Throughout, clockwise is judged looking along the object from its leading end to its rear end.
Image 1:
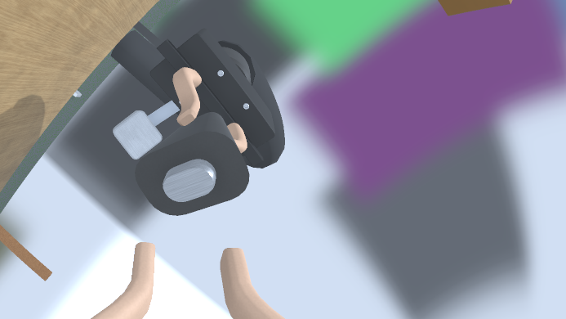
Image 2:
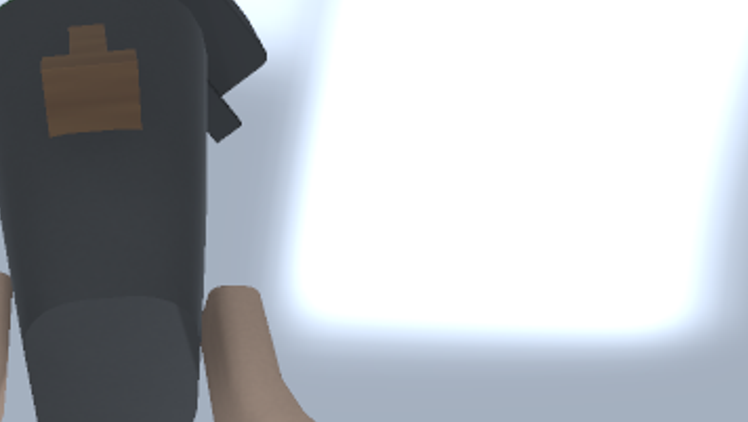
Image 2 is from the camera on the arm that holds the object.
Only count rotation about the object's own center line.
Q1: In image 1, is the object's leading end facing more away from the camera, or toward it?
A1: toward
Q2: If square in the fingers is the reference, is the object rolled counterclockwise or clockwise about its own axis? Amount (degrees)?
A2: clockwise, 11°
